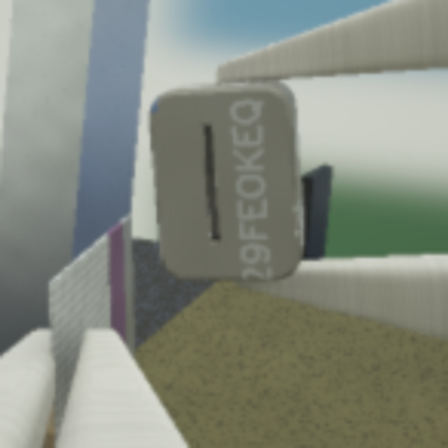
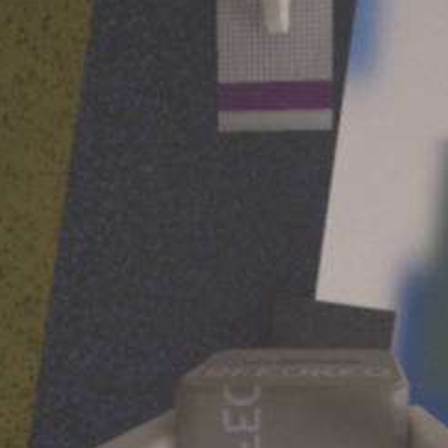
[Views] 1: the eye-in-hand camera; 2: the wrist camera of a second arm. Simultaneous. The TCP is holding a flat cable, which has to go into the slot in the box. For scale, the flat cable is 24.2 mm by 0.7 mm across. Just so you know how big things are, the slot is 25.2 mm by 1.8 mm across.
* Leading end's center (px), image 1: (131, 293)
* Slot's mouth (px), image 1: (210, 184)
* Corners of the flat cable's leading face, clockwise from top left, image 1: (127, 217), (131, 218), (135, 367), (131, 366)
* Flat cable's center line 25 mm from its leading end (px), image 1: (67, 370)
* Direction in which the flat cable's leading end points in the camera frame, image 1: [0.26, -0.13, 0.96]
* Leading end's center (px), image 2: (275, 130)
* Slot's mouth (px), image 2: (302, 361)
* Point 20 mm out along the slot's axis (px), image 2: (301, 266)
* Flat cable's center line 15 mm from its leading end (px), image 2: (274, 57)
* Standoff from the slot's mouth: 48.7 mm
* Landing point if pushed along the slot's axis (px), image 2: (278, 356)
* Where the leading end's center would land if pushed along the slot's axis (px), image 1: (192, 211)

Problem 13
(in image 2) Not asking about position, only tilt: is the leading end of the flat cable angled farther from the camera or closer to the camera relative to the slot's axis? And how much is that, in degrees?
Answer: Closer, 2.1°

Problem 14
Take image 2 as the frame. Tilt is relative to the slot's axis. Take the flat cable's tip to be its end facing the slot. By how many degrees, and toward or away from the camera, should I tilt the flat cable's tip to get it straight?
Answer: 2.1 degrees, away from the camera.

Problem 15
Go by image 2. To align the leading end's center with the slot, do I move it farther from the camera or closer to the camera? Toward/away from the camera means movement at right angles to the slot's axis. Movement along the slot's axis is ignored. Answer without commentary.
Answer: Closer

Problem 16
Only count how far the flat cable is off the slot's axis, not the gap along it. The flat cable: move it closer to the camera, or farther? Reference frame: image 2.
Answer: Closer

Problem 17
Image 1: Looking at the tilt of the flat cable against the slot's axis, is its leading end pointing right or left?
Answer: Right

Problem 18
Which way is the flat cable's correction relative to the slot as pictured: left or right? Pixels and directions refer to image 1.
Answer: Right

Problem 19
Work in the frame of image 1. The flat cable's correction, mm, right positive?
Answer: 4.1 mm
